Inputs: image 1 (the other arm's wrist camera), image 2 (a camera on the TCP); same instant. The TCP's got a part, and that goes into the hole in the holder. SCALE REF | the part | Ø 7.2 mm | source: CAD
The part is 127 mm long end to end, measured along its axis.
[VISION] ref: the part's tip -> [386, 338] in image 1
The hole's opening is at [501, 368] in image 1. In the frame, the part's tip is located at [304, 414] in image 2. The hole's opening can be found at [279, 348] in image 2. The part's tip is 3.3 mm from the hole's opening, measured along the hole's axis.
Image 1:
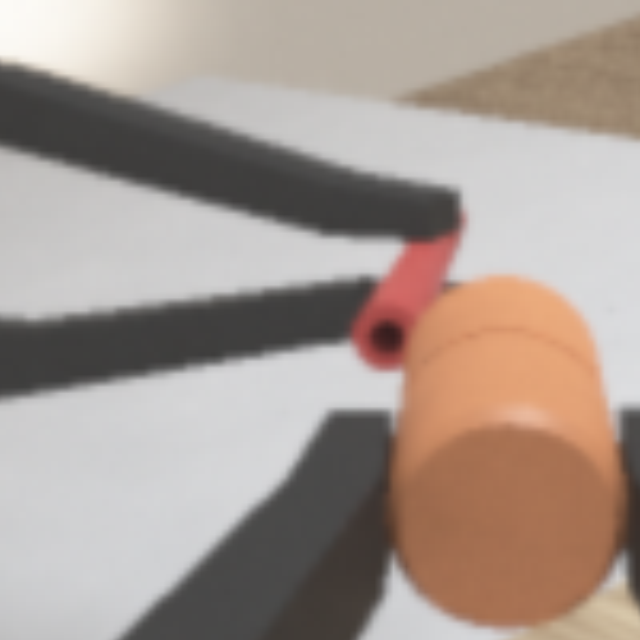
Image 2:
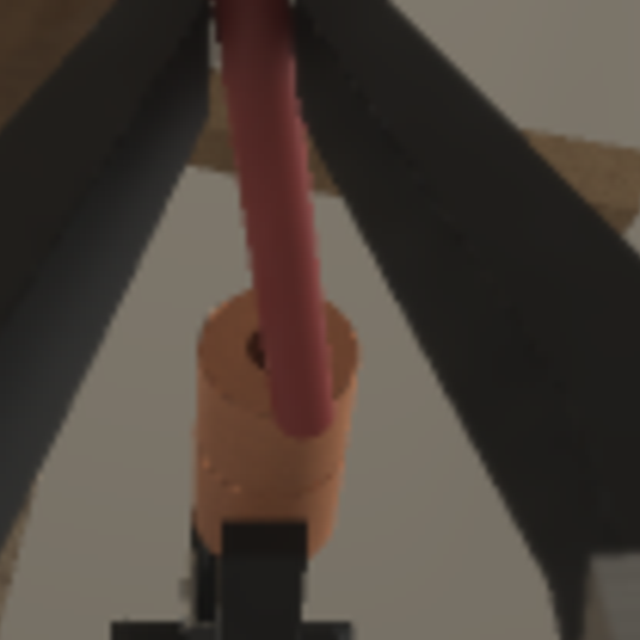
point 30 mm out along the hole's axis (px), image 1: [498, 291]
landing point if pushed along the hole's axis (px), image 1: [385, 347]
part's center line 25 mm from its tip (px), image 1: [404, 304]
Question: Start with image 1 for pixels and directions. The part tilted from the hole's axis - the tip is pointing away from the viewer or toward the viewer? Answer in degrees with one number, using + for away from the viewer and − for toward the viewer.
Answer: -7
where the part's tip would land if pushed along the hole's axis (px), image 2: [302, 428]
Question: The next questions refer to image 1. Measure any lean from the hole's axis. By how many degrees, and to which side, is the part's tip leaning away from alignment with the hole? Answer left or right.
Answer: 2 degrees, left
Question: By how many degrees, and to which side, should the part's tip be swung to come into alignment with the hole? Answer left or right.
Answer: 2 degrees, right
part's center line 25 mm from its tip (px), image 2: [287, 285]
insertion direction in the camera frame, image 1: [0.01, 0.21, -0.98]
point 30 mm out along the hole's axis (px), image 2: [292, 194]
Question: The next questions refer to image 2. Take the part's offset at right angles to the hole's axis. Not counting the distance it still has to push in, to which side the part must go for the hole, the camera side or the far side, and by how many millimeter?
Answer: To the far side, 12 mm.
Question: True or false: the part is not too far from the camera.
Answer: True
